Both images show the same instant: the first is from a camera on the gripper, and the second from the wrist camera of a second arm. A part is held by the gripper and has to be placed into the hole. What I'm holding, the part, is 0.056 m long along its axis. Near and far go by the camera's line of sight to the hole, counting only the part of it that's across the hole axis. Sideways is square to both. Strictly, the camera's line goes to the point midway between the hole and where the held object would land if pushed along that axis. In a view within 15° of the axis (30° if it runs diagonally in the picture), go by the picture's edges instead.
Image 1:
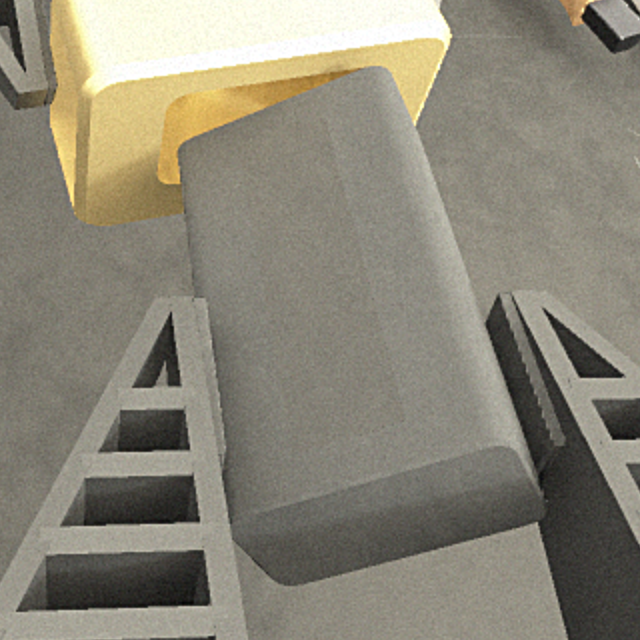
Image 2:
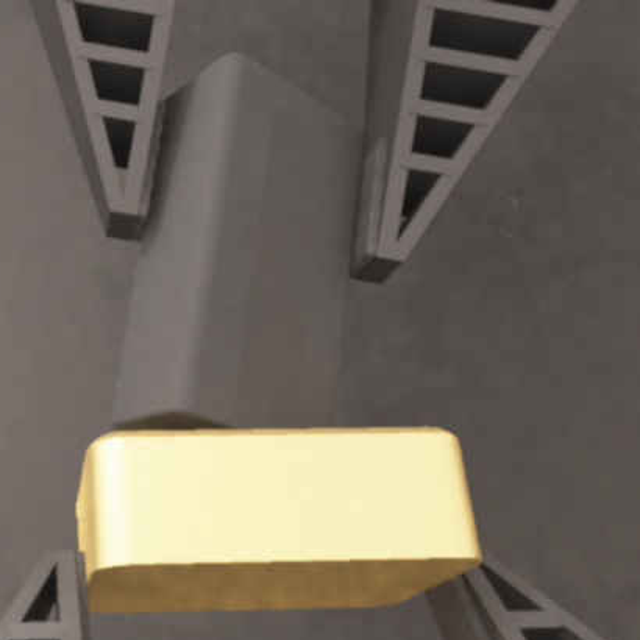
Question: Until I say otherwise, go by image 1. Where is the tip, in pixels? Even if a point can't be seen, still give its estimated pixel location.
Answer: [298, 146]
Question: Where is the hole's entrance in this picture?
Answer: [271, 127]
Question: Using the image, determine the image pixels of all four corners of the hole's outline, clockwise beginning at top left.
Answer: [167, 96], [395, 62], [361, 153], [155, 187]
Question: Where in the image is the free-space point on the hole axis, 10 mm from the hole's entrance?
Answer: [294, 184]
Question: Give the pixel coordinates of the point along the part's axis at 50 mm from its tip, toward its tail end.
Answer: [374, 469]
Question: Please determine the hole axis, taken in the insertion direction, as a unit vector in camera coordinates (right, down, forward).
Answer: [-0.24, -0.79, 0.56]
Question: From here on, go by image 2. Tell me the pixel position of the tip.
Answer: [219, 446]
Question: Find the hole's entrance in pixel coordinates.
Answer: [242, 465]
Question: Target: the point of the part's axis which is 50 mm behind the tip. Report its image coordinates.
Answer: [260, 151]
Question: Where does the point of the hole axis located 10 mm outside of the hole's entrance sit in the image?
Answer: [236, 403]
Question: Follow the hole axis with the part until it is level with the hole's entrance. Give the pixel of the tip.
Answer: [221, 467]
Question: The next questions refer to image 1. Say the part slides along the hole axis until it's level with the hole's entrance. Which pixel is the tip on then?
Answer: [290, 127]
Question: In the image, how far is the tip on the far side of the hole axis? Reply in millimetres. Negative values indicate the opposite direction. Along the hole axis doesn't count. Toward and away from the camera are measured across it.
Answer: 2
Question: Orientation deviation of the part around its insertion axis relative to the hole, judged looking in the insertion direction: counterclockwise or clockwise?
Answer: counterclockwise
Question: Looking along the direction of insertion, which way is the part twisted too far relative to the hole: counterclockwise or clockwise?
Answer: counterclockwise
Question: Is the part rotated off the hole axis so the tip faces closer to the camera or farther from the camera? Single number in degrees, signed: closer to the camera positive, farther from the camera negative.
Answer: -12
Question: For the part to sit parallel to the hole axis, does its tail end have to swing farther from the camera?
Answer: Yes
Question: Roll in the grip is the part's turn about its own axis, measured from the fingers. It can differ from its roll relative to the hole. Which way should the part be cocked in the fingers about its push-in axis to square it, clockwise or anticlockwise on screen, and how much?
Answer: clockwise, 29°
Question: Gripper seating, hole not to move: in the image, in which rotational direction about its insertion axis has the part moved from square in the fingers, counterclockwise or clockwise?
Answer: Counterclockwise
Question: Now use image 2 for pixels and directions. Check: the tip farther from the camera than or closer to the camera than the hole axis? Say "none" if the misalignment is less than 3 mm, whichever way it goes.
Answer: none
